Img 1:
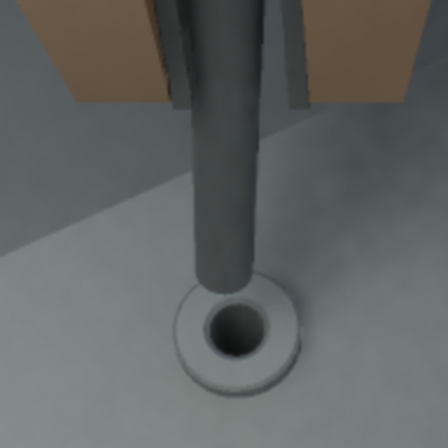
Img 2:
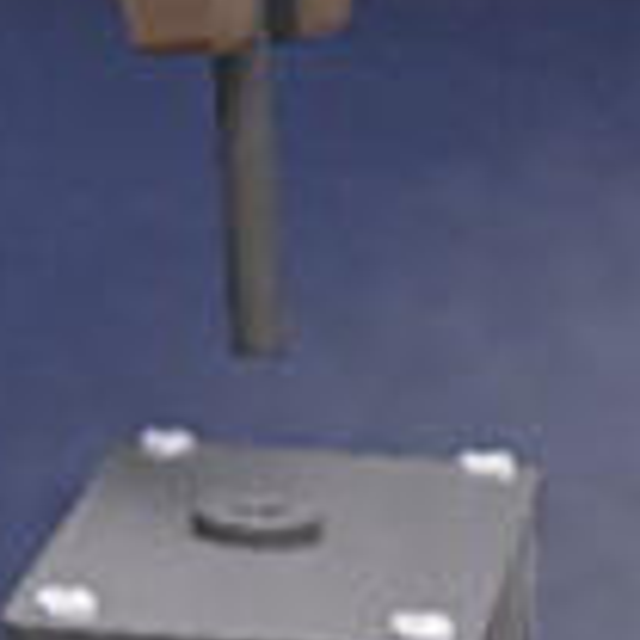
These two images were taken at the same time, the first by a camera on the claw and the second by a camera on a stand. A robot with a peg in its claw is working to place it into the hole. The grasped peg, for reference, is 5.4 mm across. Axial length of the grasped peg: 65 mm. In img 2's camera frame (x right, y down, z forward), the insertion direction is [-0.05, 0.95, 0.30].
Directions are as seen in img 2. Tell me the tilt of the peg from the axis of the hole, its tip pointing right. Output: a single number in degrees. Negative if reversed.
7
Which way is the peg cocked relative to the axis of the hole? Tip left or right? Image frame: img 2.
Right
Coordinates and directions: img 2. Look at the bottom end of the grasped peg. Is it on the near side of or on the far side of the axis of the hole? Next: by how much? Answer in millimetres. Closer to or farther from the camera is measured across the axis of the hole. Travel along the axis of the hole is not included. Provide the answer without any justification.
Far side, 0.4 mm
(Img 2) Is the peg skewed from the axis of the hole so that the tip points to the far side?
No
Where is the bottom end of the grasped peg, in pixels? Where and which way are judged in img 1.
[224, 271]
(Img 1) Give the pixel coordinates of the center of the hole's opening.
[236, 328]
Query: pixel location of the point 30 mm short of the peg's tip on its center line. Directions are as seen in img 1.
[226, 69]
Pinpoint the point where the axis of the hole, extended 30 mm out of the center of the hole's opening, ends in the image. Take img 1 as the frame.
[209, 218]
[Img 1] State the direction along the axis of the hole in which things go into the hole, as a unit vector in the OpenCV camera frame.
[0.00, 0.32, 0.95]
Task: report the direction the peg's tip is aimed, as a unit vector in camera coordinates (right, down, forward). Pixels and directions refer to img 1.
[-0.08, 0.49, 0.87]
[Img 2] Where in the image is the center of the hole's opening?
[258, 507]
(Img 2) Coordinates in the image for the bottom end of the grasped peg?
[259, 354]
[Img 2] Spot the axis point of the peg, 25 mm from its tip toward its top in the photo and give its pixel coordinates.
[242, 97]
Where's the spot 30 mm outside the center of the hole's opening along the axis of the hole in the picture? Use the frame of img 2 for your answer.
[273, 205]
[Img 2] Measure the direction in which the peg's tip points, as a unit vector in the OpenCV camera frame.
[0.07, 0.99, 0.13]
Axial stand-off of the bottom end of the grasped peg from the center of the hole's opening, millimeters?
15.2 mm
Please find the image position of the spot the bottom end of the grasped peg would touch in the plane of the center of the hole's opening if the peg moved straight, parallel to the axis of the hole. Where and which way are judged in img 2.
[252, 506]
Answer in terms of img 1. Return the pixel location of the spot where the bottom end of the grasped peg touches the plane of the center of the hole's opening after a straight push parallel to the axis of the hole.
[236, 321]
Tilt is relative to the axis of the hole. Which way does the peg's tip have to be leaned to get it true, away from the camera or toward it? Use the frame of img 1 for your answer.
Away
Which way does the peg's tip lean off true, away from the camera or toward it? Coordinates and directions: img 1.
Toward
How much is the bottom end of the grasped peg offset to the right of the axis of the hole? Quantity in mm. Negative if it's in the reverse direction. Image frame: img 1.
0.2
